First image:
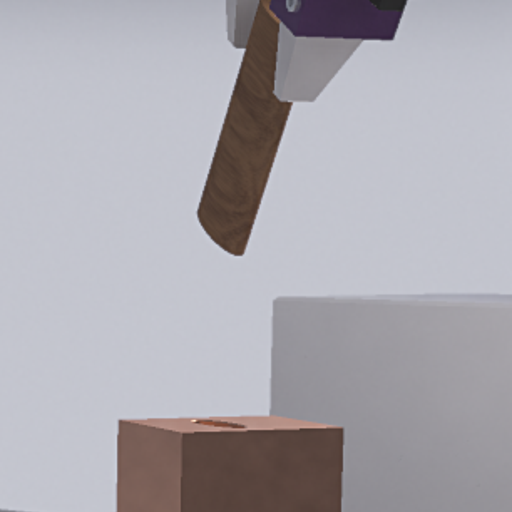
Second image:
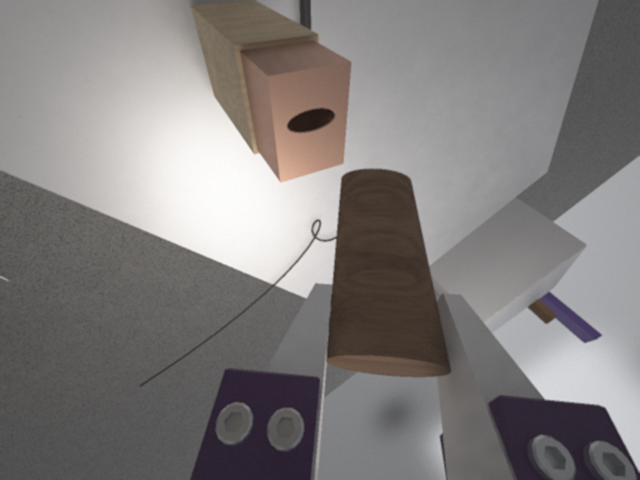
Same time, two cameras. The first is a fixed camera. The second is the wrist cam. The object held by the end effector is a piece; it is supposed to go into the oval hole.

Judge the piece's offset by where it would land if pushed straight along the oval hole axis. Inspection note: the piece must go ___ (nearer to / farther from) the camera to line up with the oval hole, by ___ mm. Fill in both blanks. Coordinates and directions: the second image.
Farther from, 3.0 mm

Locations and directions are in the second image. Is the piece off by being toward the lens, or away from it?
Toward the lens, 3.0 mm.

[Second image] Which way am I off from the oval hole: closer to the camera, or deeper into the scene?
Closer to the camera.

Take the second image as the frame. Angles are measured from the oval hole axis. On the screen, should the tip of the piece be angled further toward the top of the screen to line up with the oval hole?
No

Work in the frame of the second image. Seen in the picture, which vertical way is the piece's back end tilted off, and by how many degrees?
Down, 22°

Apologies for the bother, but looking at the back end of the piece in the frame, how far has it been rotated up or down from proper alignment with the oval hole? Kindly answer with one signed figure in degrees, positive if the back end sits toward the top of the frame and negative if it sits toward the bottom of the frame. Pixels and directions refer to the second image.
-22°

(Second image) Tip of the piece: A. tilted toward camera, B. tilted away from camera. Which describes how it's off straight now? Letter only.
B
